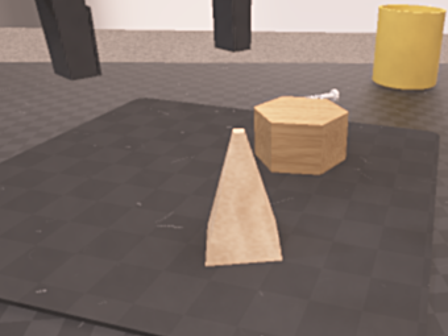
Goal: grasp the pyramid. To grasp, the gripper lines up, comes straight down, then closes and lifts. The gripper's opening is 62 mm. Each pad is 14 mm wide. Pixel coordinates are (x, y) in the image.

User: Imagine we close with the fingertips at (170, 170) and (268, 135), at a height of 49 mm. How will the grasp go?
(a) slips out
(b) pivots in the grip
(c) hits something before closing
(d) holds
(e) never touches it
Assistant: a
